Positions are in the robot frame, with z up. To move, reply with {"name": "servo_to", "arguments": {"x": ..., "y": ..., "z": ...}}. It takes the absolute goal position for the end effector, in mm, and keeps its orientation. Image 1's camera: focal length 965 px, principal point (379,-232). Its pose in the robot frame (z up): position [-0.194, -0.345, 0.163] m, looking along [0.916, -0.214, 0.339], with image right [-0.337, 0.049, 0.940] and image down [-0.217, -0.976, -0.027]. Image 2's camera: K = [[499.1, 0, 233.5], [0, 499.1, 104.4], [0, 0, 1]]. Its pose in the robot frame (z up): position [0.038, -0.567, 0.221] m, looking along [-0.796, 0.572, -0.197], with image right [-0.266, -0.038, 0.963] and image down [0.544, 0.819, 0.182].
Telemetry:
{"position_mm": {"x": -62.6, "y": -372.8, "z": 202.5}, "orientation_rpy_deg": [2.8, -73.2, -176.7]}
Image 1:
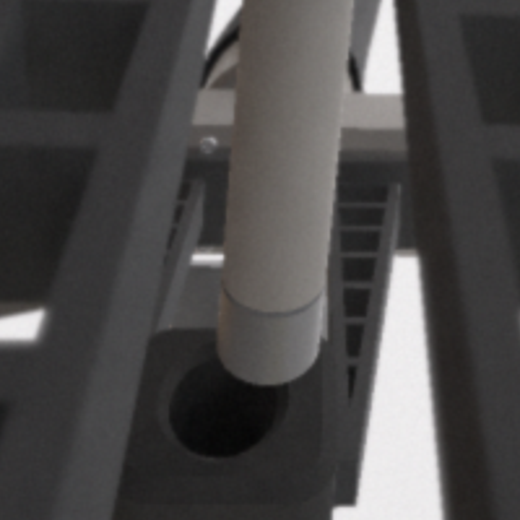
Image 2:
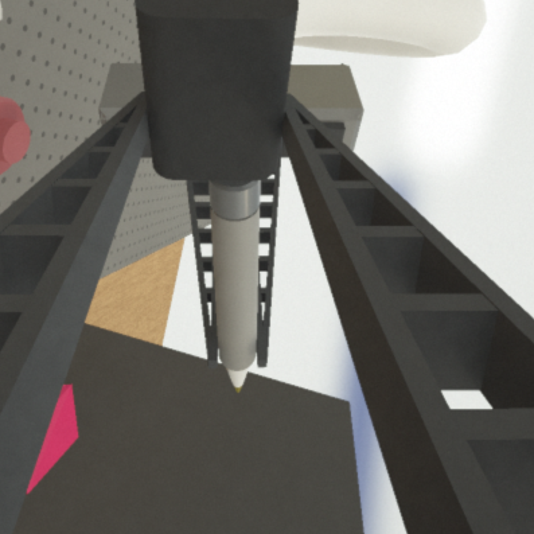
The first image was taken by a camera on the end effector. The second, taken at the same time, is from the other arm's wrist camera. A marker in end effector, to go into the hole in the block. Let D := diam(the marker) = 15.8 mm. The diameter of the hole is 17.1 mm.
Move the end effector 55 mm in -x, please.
{"name": "servo_to", "arguments": {"x": -117.6, "y": -372.8, "z": 202.5}}

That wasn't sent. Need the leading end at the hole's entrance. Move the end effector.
{"name": "servo_to", "arguments": {"x": -59.7, "y": -382.9, "z": 196.4}}
